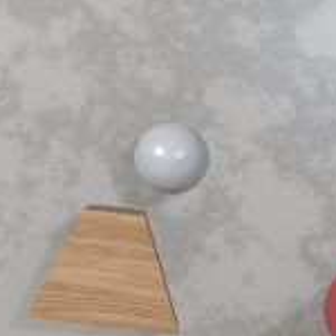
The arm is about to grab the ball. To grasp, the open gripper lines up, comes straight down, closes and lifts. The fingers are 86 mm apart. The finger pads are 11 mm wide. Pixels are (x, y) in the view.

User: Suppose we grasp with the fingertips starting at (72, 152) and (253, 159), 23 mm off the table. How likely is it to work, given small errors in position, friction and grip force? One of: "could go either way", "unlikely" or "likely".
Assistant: could go either way
